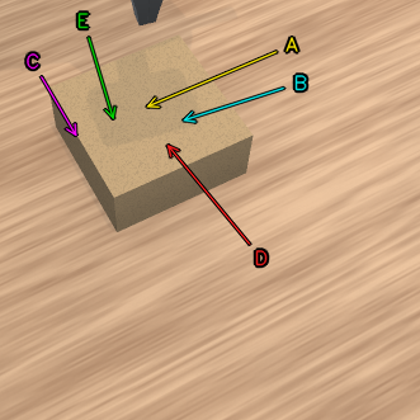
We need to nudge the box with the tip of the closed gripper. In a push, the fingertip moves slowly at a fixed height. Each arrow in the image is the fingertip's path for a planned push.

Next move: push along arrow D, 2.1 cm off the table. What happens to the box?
It slides along with almost no turn.

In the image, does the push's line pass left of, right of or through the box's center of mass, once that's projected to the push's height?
Through it

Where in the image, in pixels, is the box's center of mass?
[148, 130]

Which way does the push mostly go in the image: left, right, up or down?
up
